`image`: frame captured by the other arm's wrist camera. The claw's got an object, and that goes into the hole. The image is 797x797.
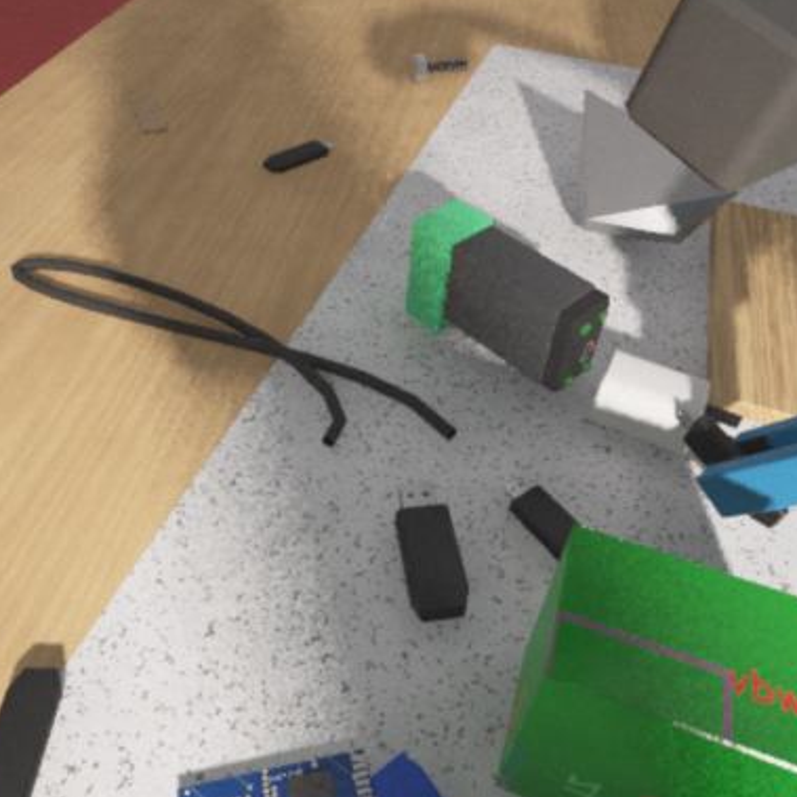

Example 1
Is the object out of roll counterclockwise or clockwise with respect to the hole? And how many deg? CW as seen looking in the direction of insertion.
Can't tell exactly from this view: probably between 30 deg clockwise and 13 deg counterclockwise. A closer look or another angle would help.

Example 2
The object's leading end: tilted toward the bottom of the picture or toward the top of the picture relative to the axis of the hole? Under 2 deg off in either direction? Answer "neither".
up

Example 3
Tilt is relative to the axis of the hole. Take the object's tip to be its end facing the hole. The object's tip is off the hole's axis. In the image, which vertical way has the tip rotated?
Up

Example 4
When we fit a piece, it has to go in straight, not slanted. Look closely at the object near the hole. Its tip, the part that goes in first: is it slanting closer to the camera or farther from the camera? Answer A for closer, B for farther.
B

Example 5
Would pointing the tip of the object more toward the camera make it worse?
No

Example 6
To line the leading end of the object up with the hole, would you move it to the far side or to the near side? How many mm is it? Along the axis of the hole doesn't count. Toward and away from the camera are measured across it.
Unclear from this view: somewhere between 5.0 mm to the near side and 6.0 mm to the far side. I'd look again from closer, or from another side.

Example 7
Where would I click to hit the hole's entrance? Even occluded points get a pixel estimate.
[587, 351]

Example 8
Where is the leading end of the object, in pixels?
[681, 412]

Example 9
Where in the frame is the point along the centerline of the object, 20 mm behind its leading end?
[720, 455]

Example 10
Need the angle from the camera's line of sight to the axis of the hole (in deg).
72

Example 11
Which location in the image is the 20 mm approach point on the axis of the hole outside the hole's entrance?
[630, 379]

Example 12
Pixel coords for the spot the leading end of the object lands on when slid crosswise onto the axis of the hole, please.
[681, 412]

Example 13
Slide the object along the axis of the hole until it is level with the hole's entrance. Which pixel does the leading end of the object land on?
[587, 351]

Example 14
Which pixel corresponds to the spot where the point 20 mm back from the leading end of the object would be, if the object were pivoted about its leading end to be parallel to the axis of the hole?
[733, 445]
